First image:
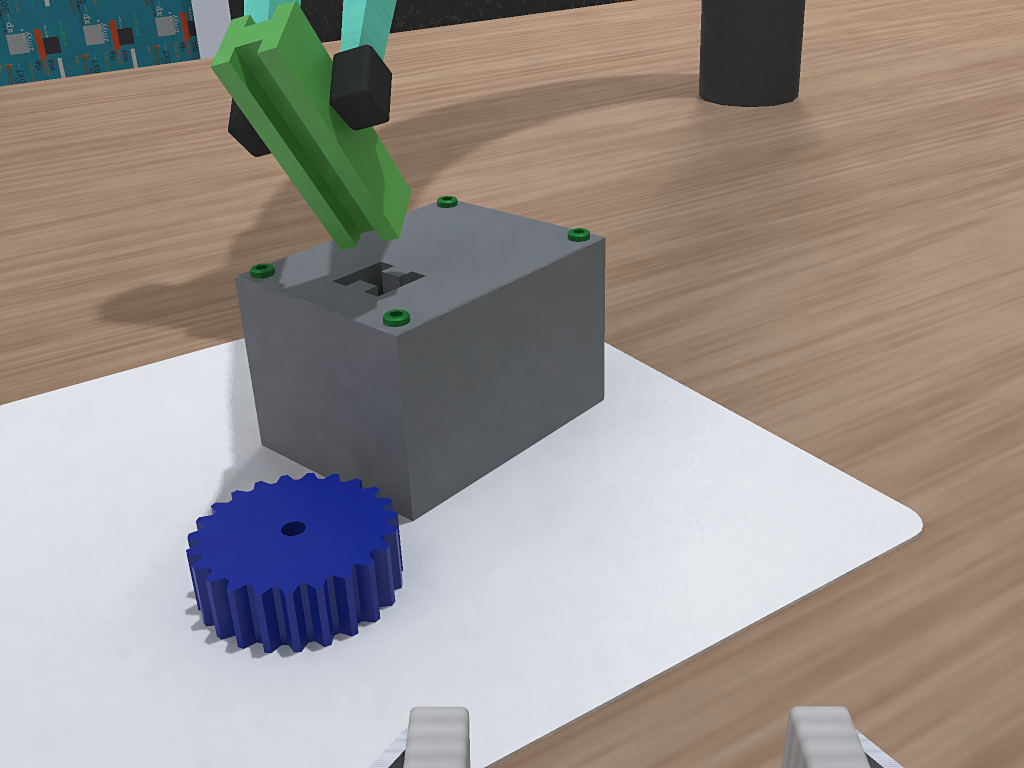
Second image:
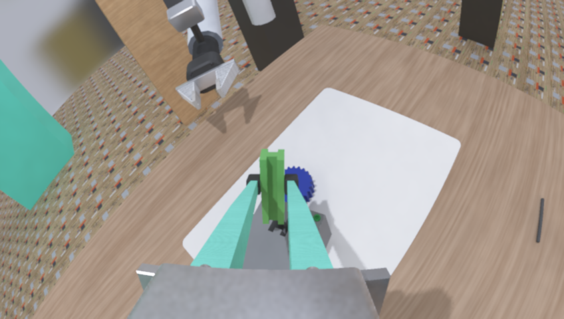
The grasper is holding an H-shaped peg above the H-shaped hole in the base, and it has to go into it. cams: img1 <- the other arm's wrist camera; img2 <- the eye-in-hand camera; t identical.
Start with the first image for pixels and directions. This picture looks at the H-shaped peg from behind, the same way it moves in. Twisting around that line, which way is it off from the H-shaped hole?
Counterclockwise.
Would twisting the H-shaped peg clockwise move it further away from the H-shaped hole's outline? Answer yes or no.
No
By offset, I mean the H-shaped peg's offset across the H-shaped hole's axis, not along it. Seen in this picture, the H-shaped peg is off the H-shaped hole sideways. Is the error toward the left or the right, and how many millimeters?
Toward the right, 0.7 mm
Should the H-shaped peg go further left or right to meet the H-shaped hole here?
left
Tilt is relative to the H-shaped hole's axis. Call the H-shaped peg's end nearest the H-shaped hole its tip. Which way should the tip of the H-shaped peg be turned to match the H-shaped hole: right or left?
Left
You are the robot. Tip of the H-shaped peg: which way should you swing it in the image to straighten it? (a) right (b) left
b
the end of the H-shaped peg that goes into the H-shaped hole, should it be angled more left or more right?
left
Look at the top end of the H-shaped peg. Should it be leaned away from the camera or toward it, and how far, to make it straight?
Away from the camera, 19.8 degrees
